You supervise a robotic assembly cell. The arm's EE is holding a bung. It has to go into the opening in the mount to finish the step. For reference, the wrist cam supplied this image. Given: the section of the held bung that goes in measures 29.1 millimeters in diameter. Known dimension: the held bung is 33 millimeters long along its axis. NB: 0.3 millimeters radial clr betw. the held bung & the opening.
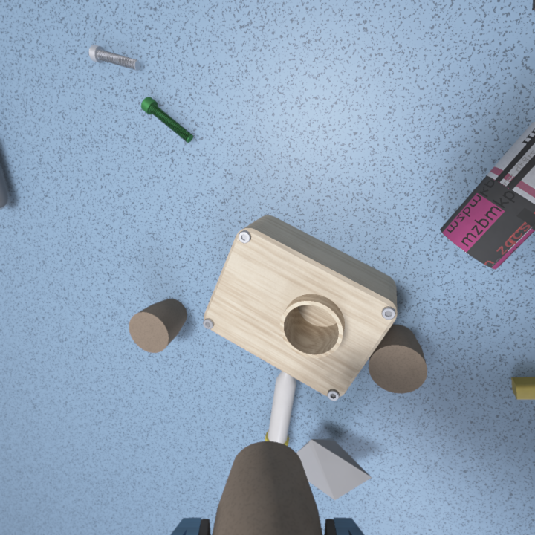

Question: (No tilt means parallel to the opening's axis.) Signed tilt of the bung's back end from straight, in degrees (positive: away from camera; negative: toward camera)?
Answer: -6°

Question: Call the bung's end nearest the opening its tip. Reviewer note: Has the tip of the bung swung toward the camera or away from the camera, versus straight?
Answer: The tip has swung 6° away from the camera.

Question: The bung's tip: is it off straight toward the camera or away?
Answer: Away, by 6°.

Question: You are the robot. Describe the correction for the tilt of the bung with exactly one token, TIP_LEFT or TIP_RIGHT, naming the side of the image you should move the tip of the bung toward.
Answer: TIP_RIGHT

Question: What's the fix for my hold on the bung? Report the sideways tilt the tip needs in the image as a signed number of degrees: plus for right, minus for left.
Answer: 16°

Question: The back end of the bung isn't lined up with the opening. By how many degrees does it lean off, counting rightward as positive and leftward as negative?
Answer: +16°

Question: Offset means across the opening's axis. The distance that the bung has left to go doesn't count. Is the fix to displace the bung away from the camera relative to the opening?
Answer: No

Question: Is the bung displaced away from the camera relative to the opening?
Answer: Yes

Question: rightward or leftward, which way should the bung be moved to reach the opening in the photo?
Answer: leftward

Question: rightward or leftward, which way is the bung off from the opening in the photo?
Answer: rightward

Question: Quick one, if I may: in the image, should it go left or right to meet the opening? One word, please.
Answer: left
